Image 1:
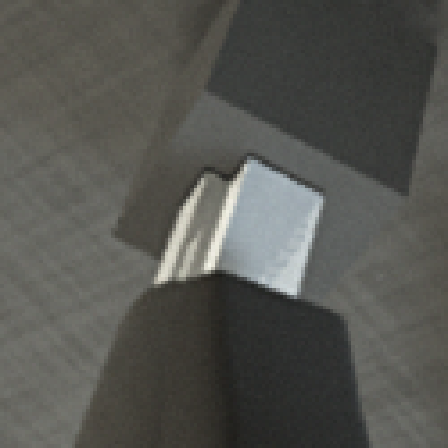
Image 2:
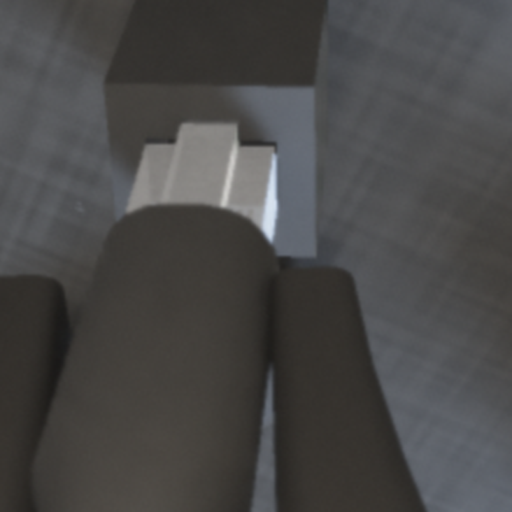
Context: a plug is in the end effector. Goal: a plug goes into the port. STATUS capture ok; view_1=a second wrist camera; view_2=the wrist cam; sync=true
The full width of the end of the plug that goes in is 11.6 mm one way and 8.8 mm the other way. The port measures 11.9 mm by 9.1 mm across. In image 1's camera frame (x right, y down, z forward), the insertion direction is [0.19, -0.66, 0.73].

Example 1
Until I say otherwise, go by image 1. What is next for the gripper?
It's lined up and straight, so slide it straight in.
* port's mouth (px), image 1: (253, 217)
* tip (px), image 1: (254, 220)
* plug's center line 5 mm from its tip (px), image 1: (242, 260)
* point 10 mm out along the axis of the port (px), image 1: (227, 301)
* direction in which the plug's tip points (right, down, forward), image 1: [0.19, -0.66, 0.73]
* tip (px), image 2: (212, 175)
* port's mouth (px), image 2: (212, 172)
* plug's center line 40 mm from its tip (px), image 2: (143, 489)
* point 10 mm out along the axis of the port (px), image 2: (198, 235)
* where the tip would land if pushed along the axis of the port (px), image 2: (212, 174)
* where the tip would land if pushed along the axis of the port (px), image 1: (255, 218)
